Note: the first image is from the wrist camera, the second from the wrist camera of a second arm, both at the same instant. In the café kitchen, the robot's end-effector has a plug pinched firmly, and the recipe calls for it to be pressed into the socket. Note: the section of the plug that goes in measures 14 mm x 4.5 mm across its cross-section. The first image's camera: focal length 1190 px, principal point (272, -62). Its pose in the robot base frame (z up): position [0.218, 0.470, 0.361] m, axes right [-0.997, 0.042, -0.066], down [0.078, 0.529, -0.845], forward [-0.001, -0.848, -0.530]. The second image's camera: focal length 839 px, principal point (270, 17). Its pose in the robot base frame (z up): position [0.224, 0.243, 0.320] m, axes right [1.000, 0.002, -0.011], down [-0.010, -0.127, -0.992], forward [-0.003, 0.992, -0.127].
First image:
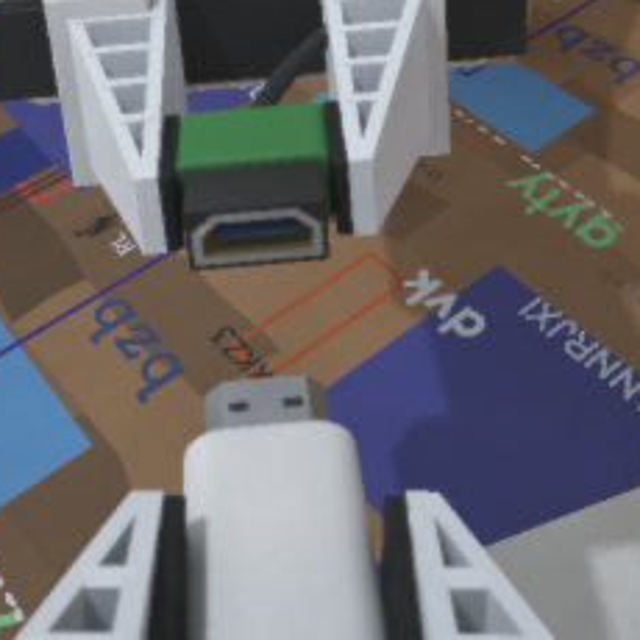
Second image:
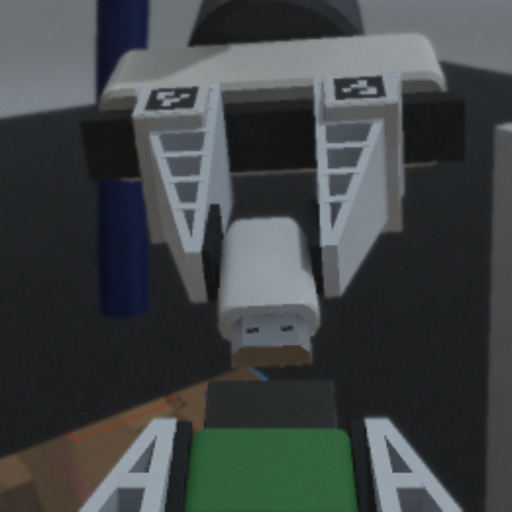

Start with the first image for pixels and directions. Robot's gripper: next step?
Tilt the plug's back end 2.6 degrees left and 2.3 degrees towards the camera, pivoting on its tip. Roll it 2.0 degrees counterclockwise, as seen from its back end. Shift the plug 7.8 mm towards the camera. Then push it straight in.
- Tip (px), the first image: (264, 391)
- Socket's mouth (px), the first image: (257, 236)
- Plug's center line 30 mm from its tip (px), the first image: (286, 628)
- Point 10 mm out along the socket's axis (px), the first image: (258, 284)
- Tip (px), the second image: (271, 356)
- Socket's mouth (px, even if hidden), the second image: (270, 405)
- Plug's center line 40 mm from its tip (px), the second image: (263, 235)
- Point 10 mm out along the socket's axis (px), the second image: (270, 358)
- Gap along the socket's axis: 19.7 mm
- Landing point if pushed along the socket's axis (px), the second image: (271, 446)
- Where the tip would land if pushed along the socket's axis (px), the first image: (261, 286)
